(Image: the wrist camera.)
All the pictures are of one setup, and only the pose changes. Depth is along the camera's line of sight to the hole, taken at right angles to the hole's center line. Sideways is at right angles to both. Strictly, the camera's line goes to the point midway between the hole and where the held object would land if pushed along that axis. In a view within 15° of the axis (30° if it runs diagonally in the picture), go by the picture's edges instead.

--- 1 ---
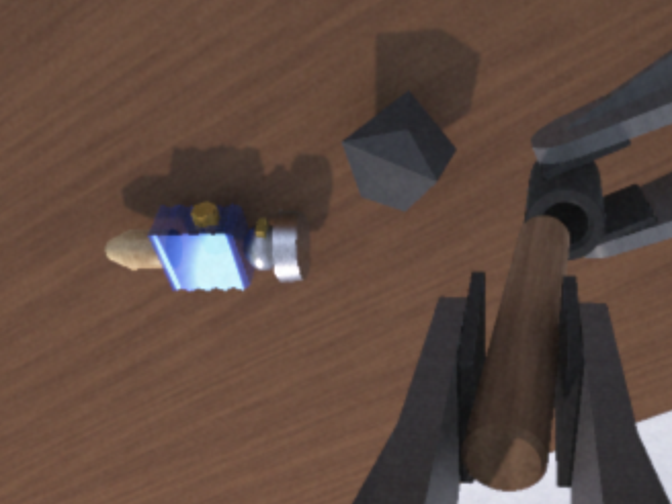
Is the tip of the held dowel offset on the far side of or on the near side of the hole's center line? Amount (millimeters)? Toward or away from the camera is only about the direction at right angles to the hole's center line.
2.7 mm to the near side

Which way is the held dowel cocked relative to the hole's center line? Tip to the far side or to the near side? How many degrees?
3 deg to the far side

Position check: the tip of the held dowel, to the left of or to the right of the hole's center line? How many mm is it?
3.9 mm left
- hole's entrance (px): (564, 226)

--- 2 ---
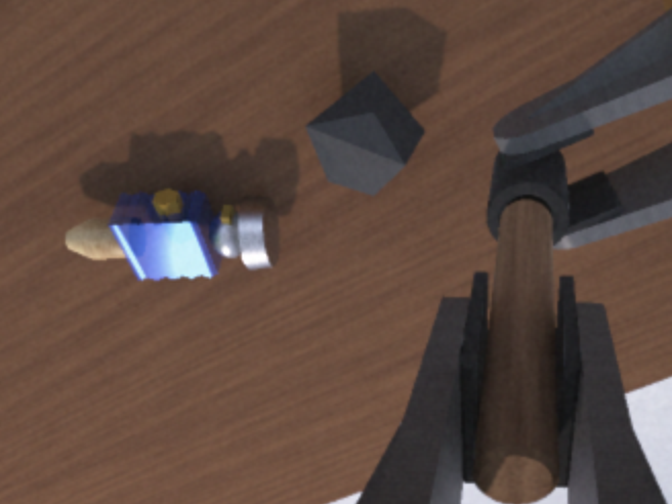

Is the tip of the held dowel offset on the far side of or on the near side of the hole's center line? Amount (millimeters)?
3.9 mm to the near side

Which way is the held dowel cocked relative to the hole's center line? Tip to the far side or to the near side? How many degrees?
0 deg

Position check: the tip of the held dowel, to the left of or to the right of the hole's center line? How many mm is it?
0.3 mm left
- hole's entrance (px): (527, 219)

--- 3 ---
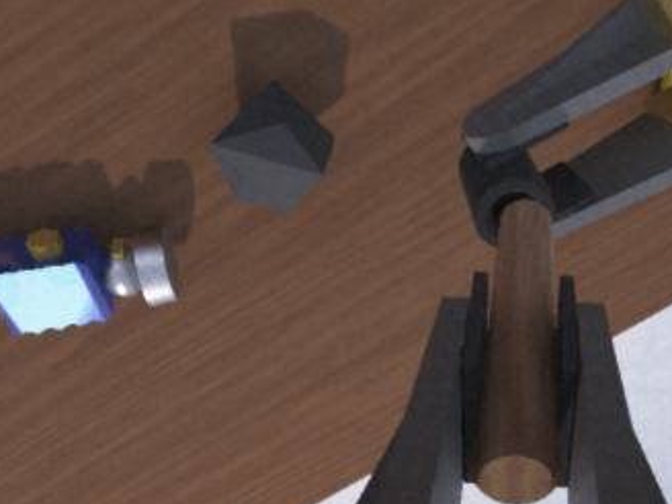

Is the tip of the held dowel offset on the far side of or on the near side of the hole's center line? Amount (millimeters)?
3.2 mm to the near side

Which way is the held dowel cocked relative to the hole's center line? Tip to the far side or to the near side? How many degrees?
5 deg to the far side

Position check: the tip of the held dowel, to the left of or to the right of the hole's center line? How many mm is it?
1.5 mm right
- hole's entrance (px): (515, 215)

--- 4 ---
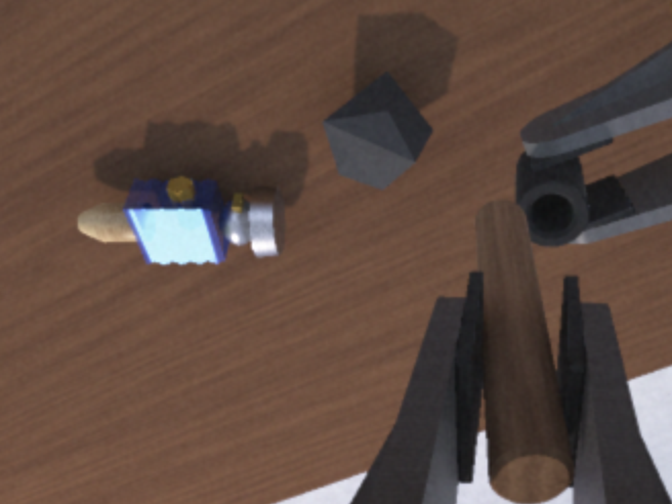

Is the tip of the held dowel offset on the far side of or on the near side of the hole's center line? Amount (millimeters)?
10.9 mm to the near side

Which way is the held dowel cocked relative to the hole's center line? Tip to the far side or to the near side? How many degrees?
0 deg

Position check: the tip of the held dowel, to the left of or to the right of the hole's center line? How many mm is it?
10.5 mm left
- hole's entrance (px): (552, 215)

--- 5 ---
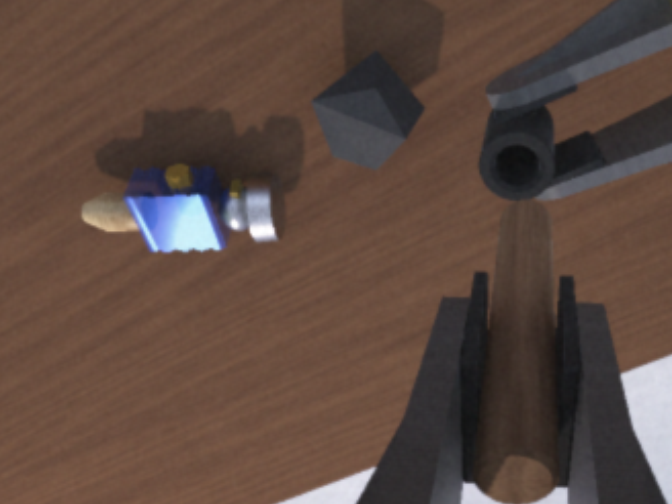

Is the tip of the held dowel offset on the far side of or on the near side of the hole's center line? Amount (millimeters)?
0.3 mm to the near side

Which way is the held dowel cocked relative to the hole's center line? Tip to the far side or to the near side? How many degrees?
0 deg

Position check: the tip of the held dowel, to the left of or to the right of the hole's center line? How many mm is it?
2.5 mm right
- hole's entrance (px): (516, 167)
